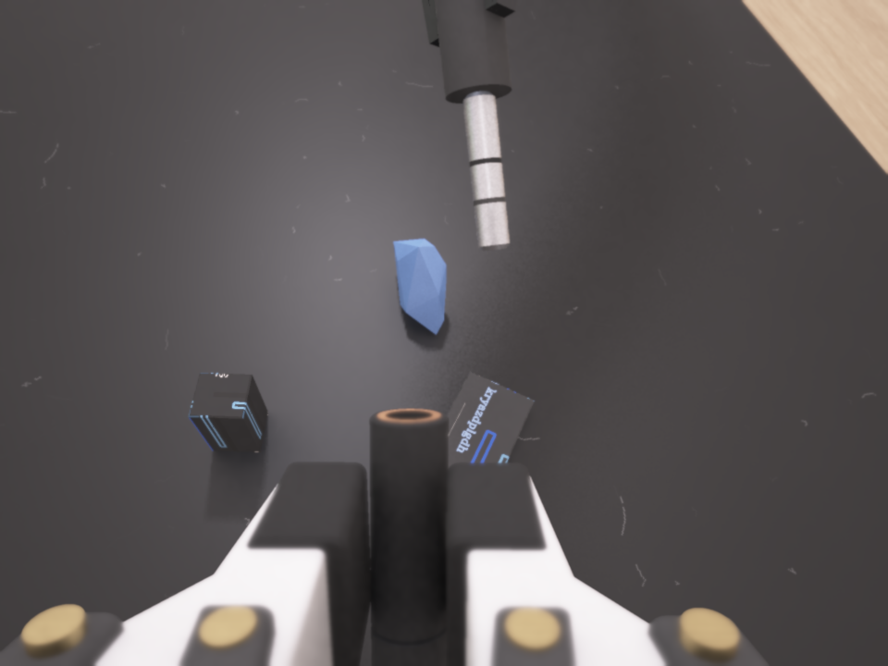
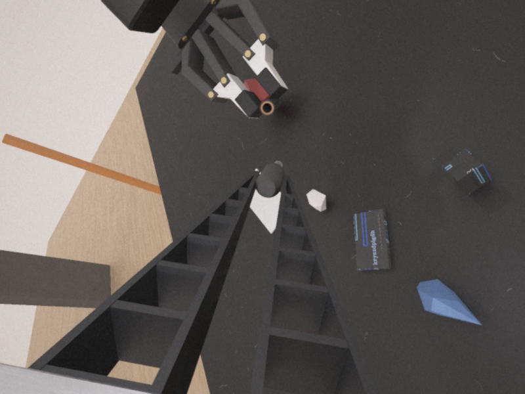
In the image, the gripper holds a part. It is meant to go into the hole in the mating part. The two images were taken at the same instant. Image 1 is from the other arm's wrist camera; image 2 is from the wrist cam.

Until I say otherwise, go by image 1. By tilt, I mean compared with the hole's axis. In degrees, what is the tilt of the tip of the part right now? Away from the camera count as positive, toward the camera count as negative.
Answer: +4°
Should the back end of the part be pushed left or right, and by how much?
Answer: Right, 7°
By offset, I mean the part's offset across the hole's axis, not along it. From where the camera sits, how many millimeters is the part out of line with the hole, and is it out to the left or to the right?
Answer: 14.4 mm, to the right
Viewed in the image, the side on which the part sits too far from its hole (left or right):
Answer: Right
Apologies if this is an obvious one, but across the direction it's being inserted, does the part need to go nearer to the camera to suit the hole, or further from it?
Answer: nearer
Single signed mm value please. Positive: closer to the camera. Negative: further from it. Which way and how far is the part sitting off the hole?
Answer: -33.5
